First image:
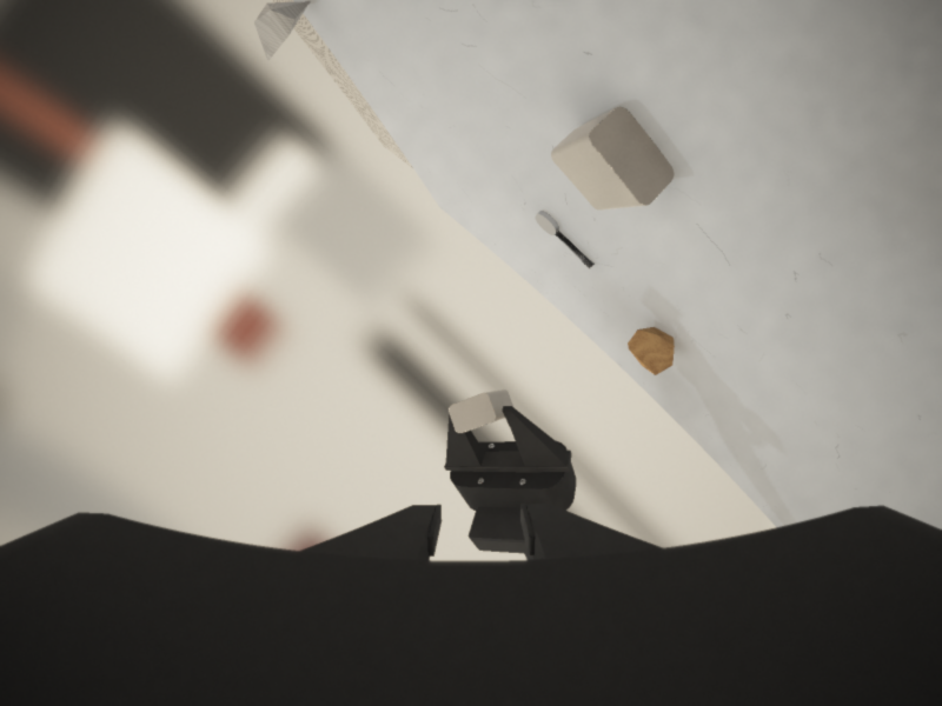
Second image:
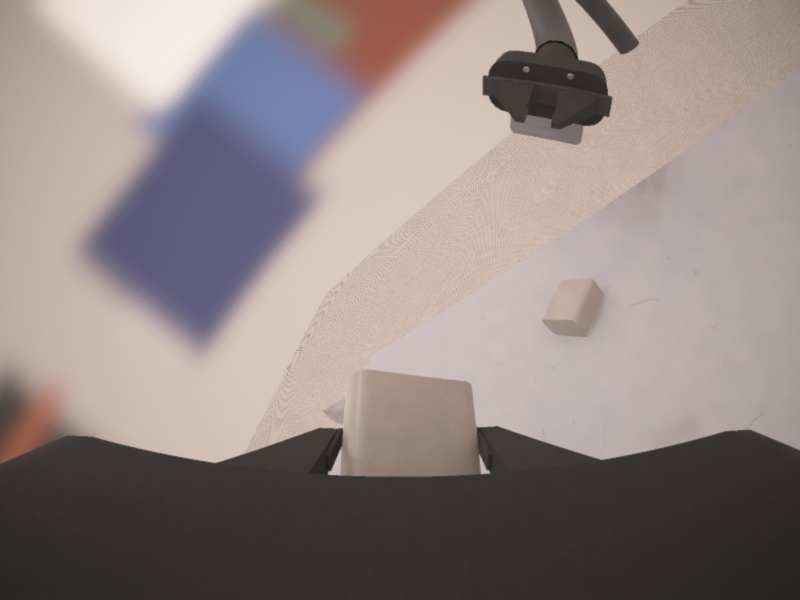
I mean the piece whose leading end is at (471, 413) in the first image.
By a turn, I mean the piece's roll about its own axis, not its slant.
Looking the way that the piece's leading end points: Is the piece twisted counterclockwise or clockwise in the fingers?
clockwise
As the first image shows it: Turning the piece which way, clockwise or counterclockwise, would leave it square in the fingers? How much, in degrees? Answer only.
16° clockwise
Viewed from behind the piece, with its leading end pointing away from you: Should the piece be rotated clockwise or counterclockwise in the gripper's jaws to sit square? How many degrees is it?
16° counterclockwise
